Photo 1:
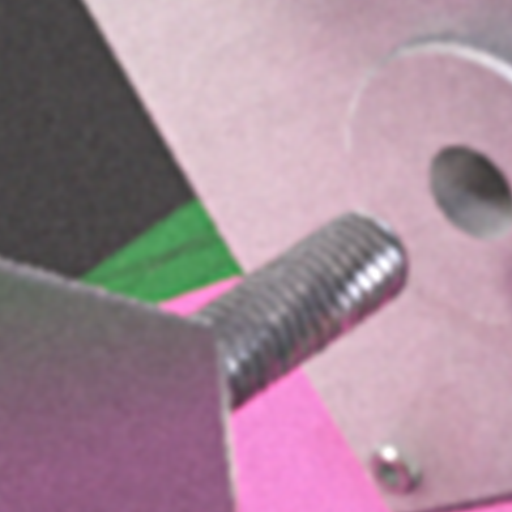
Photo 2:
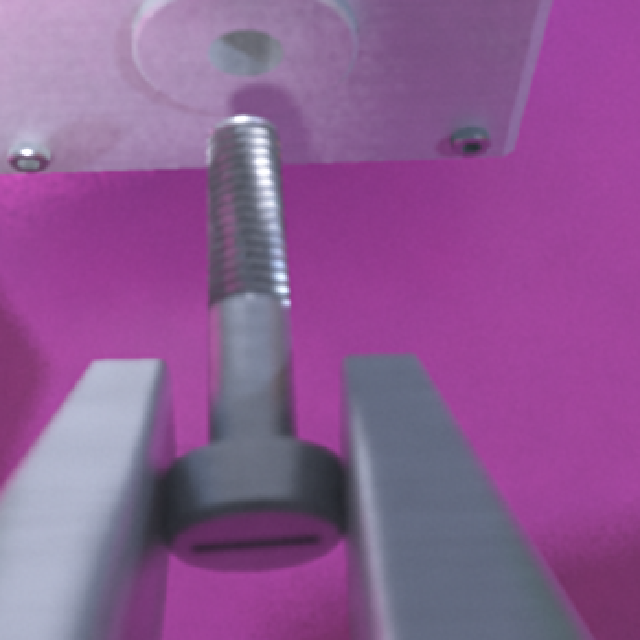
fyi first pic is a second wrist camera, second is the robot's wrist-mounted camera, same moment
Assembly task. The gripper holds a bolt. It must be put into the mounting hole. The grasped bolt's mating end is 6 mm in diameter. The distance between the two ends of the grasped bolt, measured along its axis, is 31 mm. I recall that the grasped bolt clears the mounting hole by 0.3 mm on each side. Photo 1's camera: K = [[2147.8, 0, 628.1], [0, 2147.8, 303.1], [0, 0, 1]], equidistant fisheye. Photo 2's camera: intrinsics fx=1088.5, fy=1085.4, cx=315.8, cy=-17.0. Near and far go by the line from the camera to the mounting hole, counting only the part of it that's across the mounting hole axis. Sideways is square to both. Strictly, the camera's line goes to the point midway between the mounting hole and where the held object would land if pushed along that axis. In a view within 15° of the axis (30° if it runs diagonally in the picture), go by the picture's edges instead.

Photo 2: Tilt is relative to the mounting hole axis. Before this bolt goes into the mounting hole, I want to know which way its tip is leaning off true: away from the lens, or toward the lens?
Away from the lens

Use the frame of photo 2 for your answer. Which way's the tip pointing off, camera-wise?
Away from the camera.

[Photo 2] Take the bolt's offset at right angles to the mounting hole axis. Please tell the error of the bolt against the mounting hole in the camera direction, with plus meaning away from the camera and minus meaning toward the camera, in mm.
-0.9 mm

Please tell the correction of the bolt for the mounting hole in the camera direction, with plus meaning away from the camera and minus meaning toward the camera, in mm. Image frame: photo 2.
+0.9 mm
